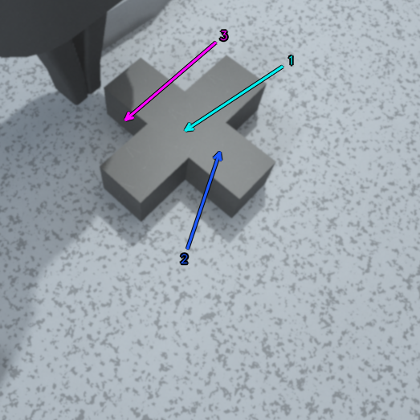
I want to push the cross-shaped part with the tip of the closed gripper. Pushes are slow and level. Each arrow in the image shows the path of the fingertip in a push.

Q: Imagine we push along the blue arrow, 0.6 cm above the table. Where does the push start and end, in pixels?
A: From (187, 248) to (219, 152)

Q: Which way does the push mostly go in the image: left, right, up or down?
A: up

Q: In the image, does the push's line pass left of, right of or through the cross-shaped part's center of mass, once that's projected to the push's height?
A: Right of it

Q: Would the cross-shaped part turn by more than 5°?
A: Yes.
